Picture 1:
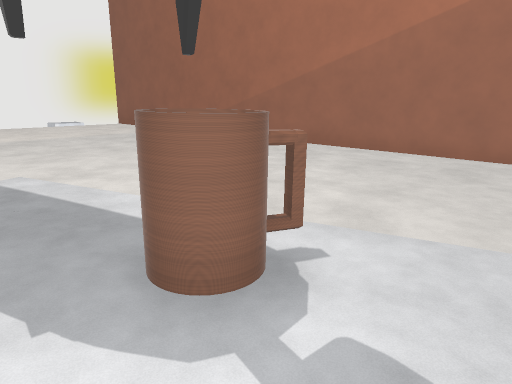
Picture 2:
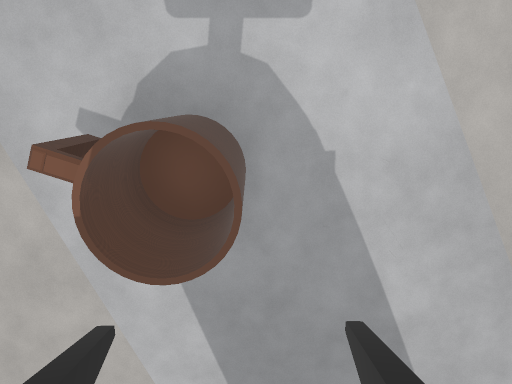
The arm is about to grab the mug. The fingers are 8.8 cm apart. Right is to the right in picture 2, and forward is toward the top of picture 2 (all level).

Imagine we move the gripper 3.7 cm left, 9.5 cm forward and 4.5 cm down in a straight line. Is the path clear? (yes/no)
yes
